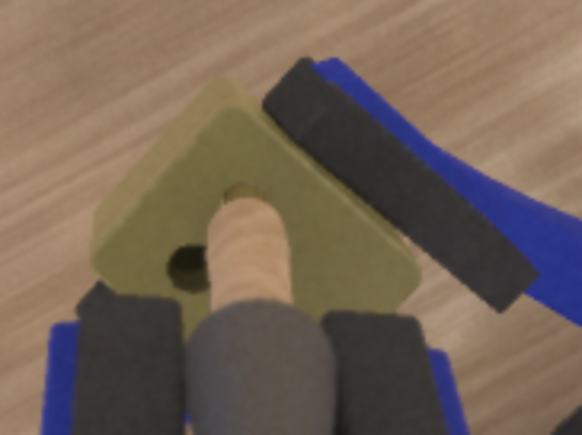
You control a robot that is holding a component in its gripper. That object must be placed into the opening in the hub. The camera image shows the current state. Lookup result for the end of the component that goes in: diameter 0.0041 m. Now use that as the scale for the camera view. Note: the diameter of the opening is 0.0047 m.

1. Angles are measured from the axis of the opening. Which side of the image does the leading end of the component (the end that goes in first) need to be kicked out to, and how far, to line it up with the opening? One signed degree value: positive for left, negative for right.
3°

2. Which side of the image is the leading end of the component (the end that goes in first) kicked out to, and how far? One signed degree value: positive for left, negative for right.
-3°

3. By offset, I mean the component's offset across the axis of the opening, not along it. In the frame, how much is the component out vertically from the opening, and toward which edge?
6.4 mm, toward the top edge

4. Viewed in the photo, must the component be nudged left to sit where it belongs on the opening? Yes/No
Yes

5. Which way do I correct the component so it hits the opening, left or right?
left
